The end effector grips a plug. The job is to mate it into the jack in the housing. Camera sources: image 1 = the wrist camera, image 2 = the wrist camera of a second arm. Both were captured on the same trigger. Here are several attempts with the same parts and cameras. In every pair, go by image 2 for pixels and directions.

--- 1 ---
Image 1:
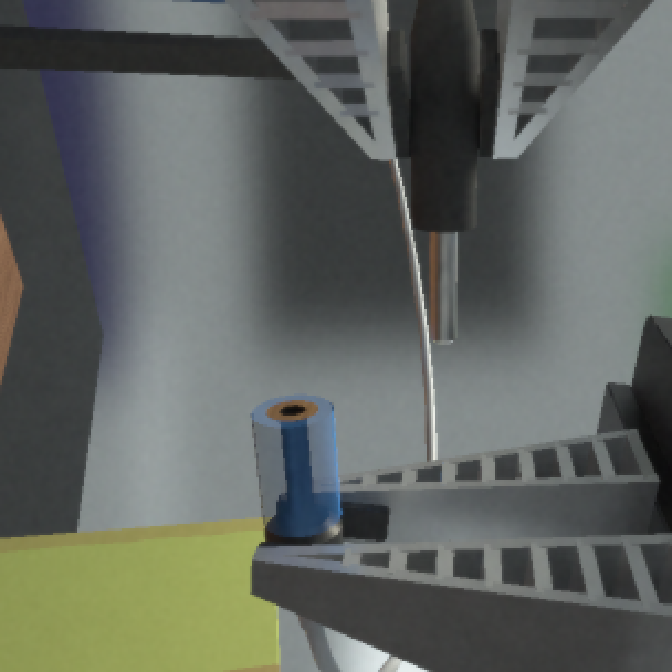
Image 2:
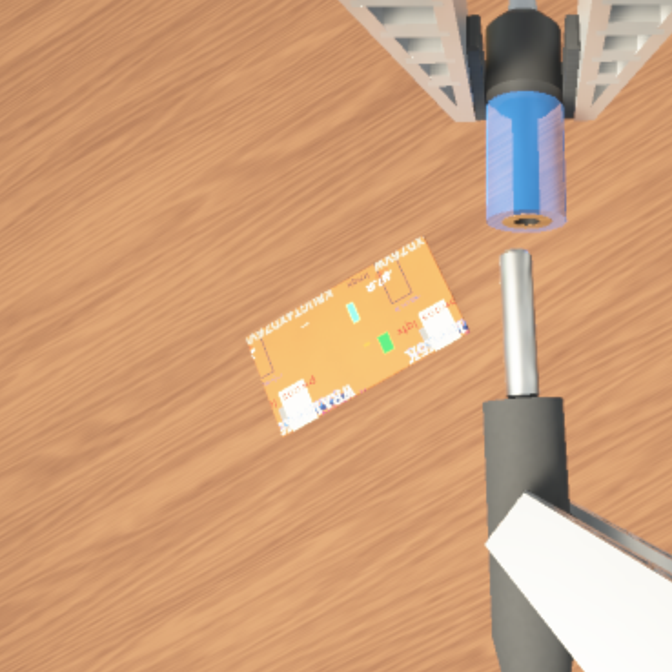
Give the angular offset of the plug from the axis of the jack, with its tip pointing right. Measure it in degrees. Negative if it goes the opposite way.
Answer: -1.9

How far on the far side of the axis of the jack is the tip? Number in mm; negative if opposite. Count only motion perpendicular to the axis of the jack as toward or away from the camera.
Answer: -23.7

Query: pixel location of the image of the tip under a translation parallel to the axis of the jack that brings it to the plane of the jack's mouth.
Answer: [513, 167]

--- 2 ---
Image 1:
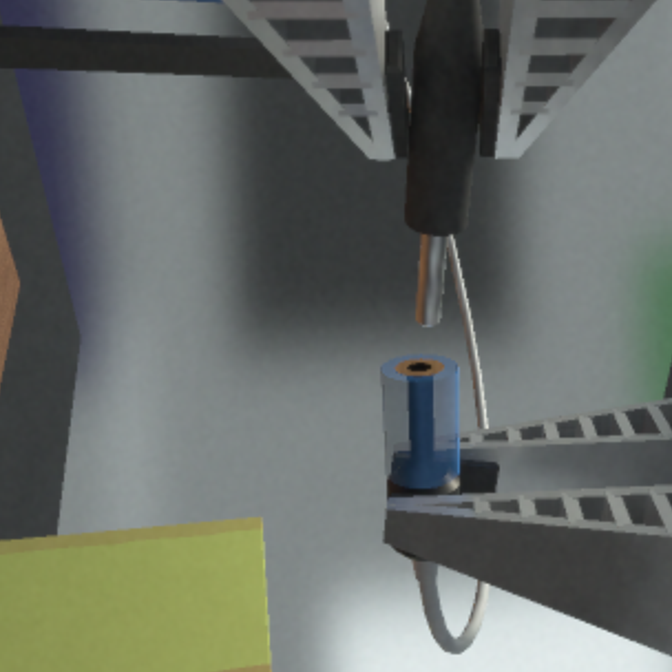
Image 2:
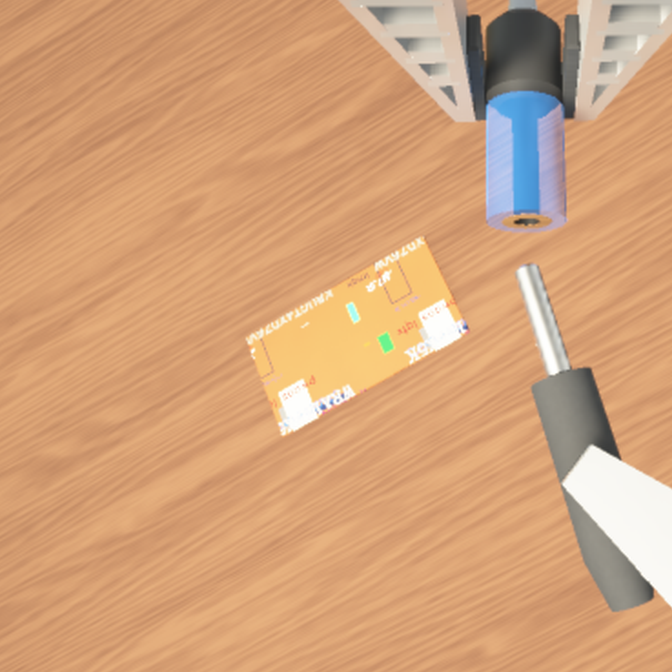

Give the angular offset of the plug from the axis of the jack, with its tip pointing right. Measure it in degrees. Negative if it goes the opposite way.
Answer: -15.7

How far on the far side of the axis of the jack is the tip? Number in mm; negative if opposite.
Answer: -1.5

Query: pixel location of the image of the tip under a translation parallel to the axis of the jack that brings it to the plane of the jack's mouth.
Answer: [524, 218]

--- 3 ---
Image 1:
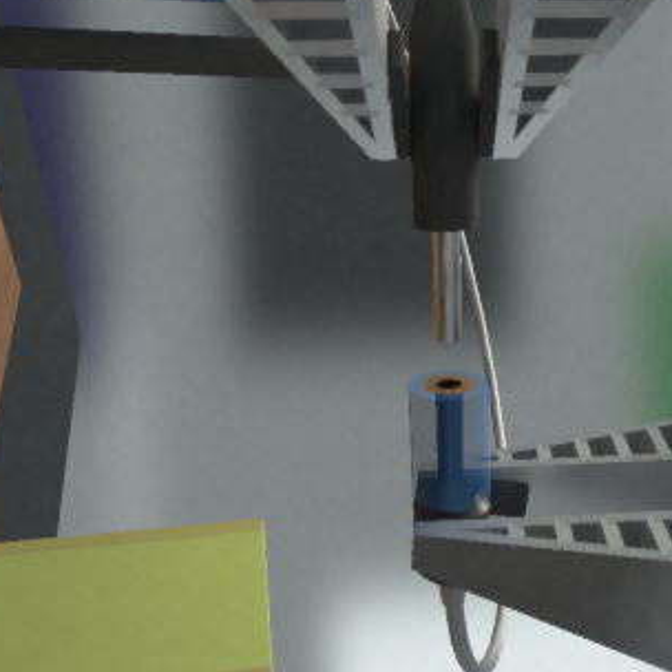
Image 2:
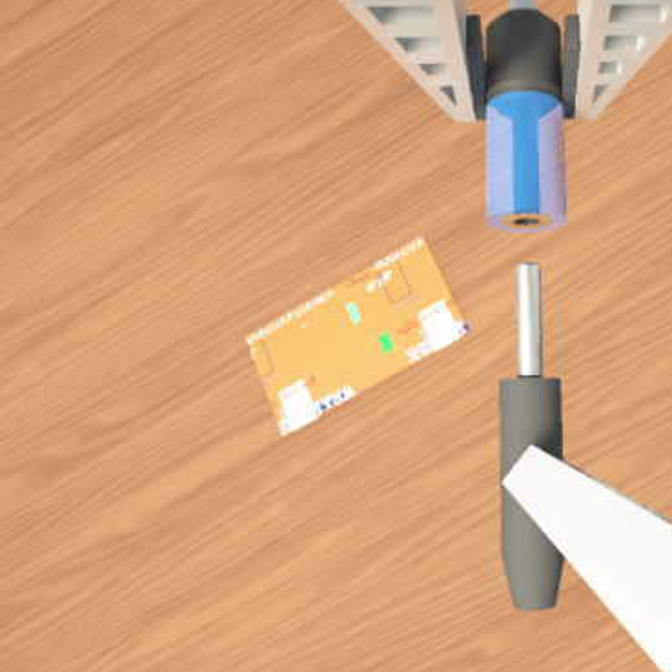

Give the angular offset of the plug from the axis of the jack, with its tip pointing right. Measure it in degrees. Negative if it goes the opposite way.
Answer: 0.0

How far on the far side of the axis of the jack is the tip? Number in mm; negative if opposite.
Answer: 0.0

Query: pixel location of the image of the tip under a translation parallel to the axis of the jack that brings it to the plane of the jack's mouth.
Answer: [526, 221]

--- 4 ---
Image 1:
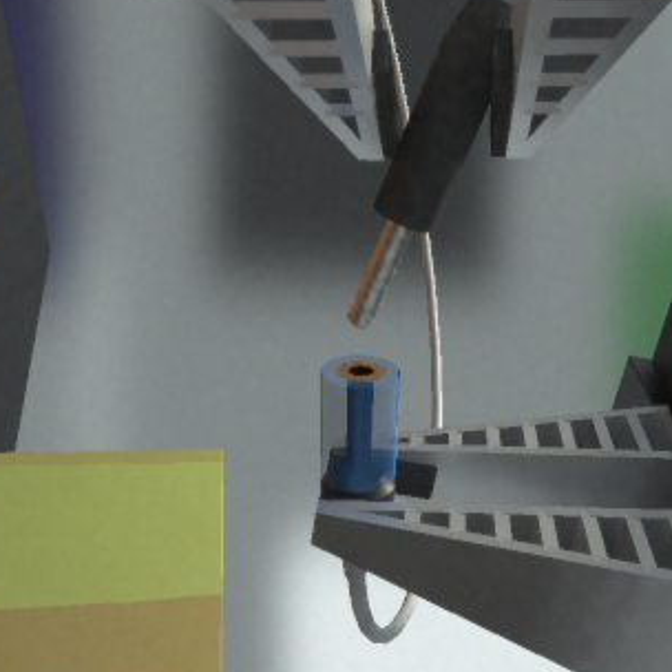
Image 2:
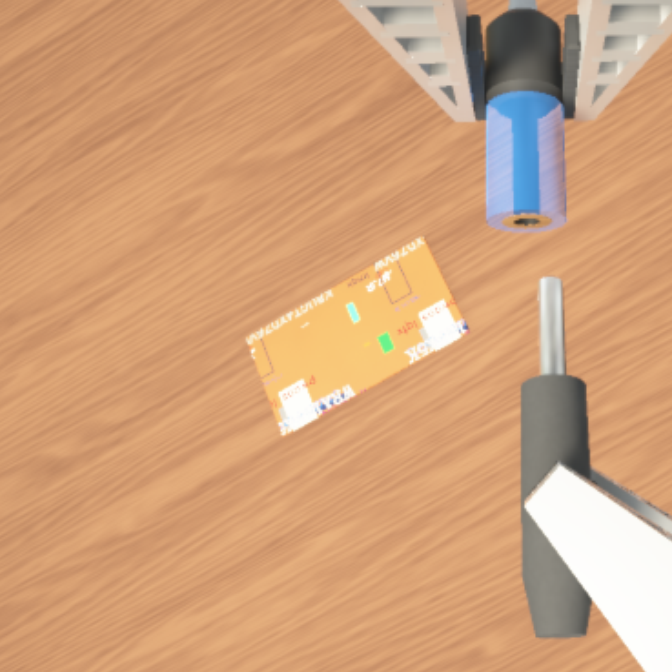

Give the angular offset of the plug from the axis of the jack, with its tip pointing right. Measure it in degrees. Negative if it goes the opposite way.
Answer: 0.1

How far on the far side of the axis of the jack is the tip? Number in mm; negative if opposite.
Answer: 0.5

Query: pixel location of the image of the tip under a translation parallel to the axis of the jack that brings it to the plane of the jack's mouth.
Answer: [548, 222]

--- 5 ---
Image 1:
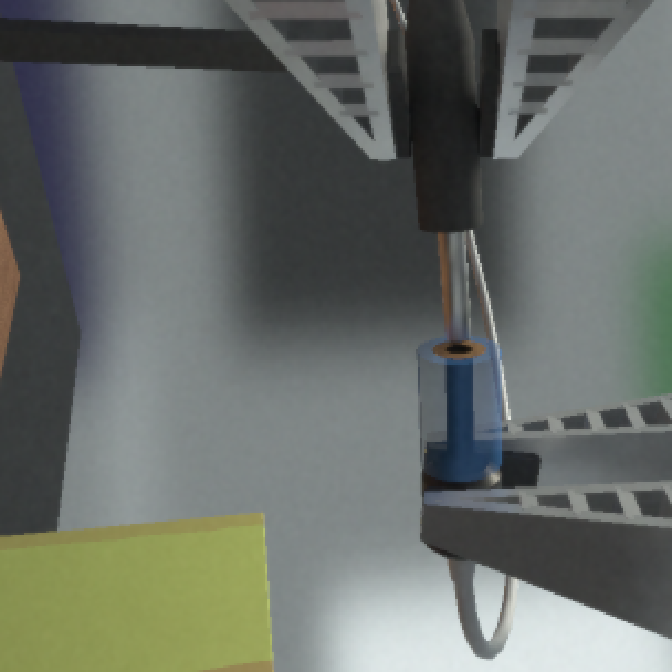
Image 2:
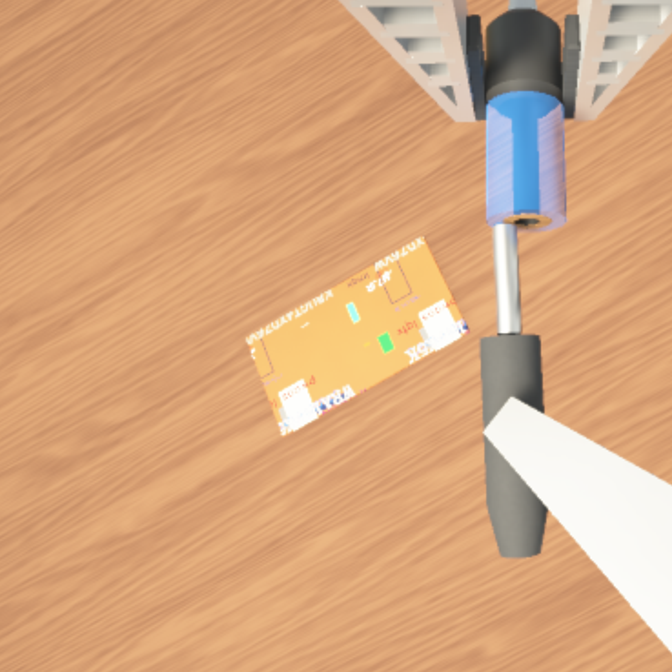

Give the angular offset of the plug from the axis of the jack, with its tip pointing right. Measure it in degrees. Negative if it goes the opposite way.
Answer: -1.9

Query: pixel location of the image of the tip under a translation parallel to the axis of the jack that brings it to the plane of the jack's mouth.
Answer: [504, 222]
